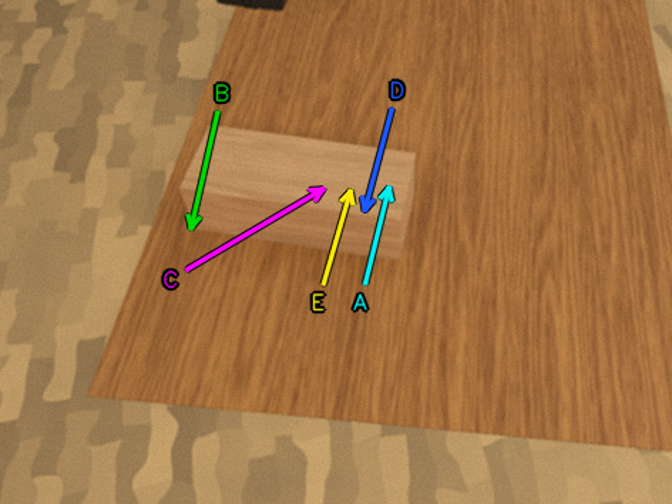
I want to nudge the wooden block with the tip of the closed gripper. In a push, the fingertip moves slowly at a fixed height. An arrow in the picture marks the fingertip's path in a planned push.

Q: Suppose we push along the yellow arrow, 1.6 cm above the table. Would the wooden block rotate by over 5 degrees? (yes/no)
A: yes
